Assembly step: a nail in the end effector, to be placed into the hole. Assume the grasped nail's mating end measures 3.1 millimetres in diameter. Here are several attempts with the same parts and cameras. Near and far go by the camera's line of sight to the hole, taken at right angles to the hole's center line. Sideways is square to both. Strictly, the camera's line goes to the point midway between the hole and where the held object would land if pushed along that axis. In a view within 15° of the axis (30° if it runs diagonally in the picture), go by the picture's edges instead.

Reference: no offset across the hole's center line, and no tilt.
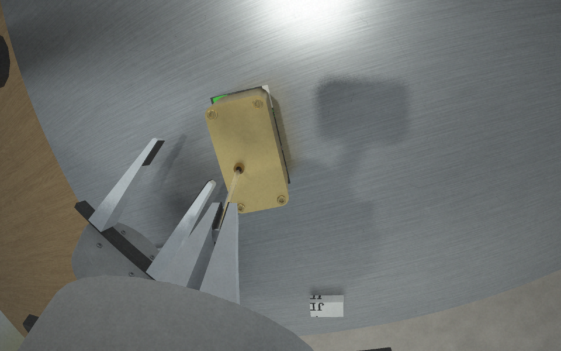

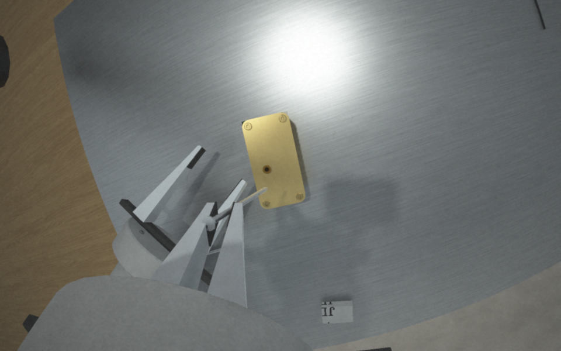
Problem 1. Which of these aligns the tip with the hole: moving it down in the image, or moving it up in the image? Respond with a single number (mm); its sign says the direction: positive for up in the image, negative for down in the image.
+3
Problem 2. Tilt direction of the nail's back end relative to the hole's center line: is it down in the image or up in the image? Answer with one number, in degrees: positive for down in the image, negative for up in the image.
0
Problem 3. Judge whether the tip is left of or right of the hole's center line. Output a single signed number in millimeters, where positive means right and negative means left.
+3
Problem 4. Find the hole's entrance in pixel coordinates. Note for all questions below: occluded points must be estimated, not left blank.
(266, 169)
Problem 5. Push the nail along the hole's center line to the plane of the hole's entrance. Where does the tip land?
(270, 173)

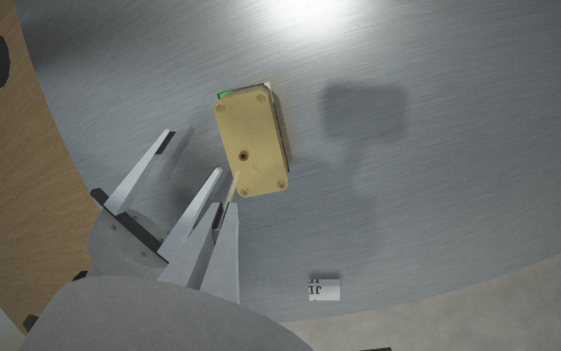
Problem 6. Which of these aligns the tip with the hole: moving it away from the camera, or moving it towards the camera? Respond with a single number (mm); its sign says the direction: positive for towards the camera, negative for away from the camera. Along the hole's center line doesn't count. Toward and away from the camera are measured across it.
0
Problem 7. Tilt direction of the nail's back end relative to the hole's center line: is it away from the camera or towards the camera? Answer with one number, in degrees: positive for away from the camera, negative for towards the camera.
0
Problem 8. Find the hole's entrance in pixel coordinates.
(243, 156)
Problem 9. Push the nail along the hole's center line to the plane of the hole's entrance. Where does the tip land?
(243, 156)

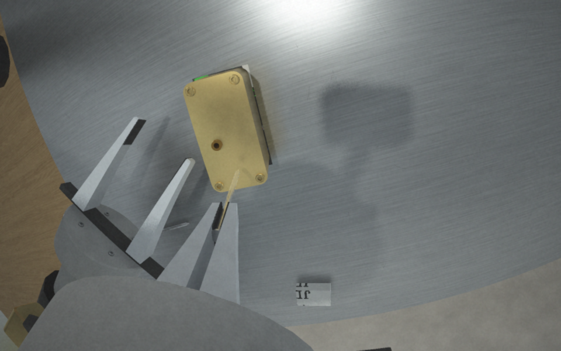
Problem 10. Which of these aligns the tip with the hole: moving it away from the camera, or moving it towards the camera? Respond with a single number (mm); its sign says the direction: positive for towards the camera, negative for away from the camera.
+7
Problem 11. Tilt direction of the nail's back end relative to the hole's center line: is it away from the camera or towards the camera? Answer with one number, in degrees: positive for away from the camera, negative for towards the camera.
0
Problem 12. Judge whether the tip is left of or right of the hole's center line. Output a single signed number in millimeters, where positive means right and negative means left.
+21
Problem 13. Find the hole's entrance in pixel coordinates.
(216, 145)
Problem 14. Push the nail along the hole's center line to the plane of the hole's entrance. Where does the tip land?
(239, 167)

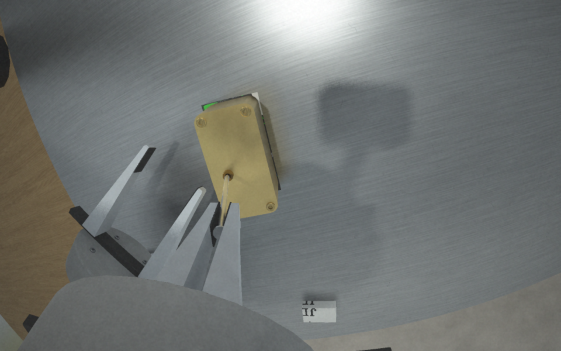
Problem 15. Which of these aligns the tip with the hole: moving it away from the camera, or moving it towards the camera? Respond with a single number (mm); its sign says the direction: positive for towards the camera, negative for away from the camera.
-1
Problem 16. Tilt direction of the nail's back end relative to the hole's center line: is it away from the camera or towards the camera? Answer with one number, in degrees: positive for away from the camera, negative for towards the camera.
-6
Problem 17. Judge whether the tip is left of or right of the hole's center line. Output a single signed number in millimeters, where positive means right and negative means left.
-1
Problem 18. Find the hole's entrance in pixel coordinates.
(227, 176)
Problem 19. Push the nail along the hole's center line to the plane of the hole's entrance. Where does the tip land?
(227, 174)

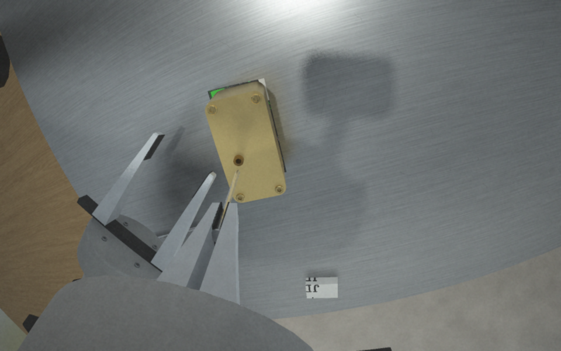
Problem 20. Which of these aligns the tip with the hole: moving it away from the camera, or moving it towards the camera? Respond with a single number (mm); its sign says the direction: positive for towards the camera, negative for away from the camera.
+1
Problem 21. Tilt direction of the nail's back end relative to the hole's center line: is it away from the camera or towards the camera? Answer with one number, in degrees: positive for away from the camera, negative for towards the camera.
-3
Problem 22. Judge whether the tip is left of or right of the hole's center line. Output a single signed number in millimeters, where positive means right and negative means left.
+1
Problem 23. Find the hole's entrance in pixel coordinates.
(238, 161)
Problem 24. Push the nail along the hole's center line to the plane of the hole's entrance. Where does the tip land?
(239, 162)

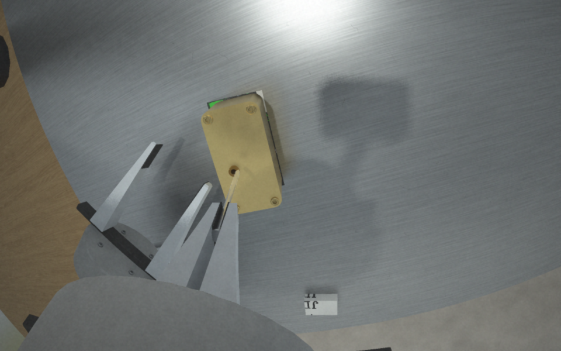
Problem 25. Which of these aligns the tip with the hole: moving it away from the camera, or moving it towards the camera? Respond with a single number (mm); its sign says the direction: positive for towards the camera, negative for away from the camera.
-7
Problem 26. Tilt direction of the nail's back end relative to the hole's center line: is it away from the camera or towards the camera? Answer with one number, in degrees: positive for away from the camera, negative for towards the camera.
0
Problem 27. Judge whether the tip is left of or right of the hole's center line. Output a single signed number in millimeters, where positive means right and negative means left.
+3
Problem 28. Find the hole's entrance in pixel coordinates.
(233, 172)
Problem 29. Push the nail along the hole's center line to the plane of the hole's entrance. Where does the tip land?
(240, 165)

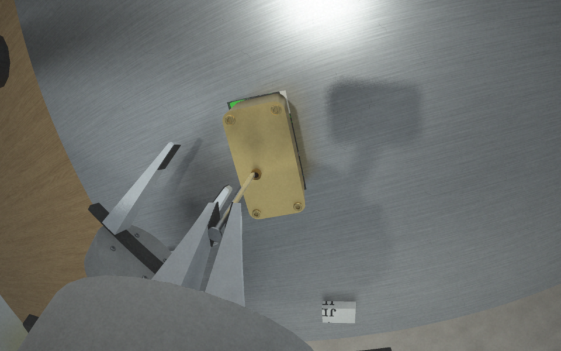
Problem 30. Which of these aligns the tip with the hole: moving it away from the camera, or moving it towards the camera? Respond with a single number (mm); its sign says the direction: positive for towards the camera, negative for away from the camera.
-2
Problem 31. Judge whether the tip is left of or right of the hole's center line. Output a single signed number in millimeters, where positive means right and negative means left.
-1
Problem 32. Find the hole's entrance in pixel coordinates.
(255, 175)
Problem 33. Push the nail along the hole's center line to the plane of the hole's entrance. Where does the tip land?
(254, 172)
